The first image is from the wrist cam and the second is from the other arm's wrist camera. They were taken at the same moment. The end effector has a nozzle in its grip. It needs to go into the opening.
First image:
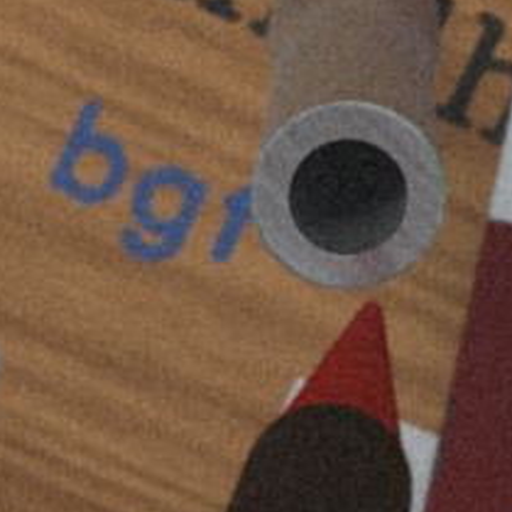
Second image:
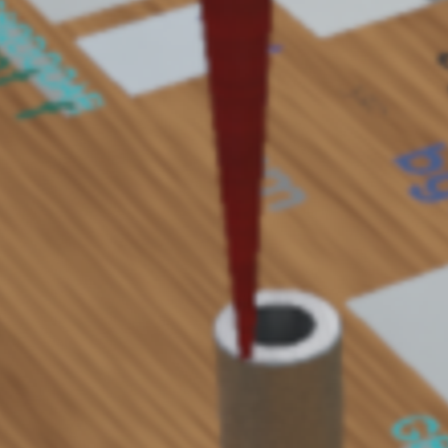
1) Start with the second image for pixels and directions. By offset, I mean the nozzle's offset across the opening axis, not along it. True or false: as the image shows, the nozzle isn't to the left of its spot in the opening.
False
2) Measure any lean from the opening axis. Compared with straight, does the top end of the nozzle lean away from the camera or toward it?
away
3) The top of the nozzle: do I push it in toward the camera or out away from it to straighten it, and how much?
In toward the camera, 6 degrees
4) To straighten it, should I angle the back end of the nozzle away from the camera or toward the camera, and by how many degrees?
Toward the camera, 6 degrees
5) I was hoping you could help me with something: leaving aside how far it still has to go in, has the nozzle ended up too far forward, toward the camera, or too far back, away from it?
forward
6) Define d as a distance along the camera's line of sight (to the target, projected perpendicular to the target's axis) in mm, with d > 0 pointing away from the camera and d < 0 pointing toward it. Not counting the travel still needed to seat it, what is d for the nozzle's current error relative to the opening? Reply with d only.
-8.9
